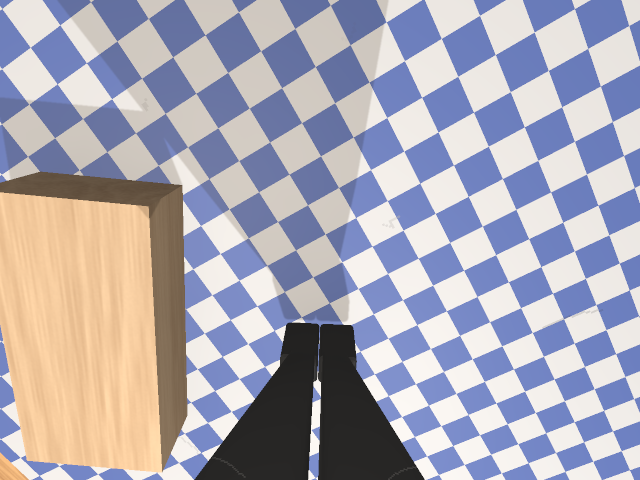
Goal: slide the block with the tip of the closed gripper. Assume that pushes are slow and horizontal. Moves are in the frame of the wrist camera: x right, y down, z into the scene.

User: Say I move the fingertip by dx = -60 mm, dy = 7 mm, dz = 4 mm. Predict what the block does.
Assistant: It slides, and turns clockwise by about 30° (seen from above).
